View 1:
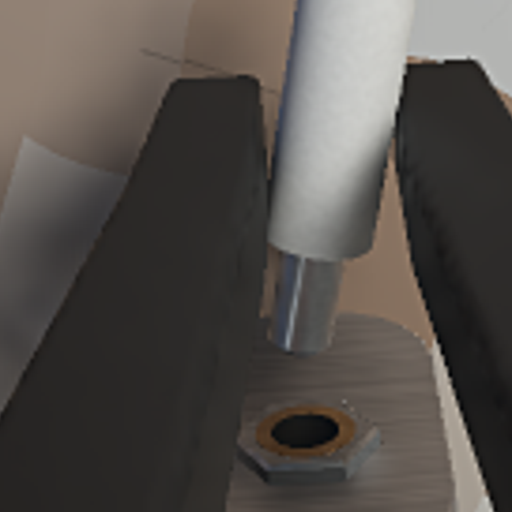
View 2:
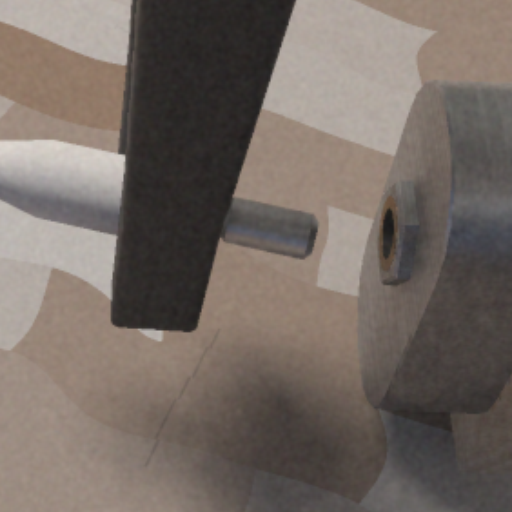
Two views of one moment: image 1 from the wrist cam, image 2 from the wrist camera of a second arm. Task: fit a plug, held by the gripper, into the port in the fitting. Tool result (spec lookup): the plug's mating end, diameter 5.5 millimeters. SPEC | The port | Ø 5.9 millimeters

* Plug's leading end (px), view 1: (297, 345)
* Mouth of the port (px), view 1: (305, 431)
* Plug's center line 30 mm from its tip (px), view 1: (352, 25)
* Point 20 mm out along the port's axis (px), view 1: (288, 231)
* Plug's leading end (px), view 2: (315, 238)
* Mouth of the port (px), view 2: (388, 233)
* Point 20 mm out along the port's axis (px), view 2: (214, 226)
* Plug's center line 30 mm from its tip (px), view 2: (66, 183)
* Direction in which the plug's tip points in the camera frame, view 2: [0.97, 0.23, -0.12]
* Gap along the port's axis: 8.2 mm
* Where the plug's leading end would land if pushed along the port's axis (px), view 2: (385, 241)
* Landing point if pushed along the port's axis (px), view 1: (304, 423)
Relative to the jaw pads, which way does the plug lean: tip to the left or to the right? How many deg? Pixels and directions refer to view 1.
Left, 12 degrees
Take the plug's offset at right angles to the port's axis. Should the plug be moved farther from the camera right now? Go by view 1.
No
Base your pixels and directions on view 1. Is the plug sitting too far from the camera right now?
Yes
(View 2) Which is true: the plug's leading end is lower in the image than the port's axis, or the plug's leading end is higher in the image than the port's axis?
Lower
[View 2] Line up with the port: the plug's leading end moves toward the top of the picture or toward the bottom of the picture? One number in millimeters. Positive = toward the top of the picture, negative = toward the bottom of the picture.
0.9
